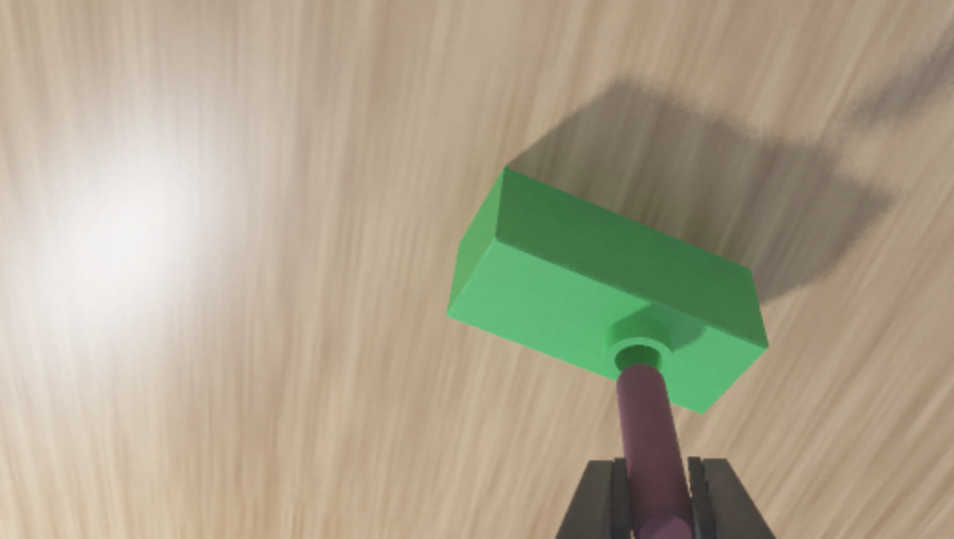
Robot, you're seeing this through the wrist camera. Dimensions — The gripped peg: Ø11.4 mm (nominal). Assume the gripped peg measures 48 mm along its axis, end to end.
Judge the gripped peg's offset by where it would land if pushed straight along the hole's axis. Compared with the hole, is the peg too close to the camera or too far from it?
Too close
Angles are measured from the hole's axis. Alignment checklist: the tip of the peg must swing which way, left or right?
right
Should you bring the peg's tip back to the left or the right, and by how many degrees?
The right, 3°
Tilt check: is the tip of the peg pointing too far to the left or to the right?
left
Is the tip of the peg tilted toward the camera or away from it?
away
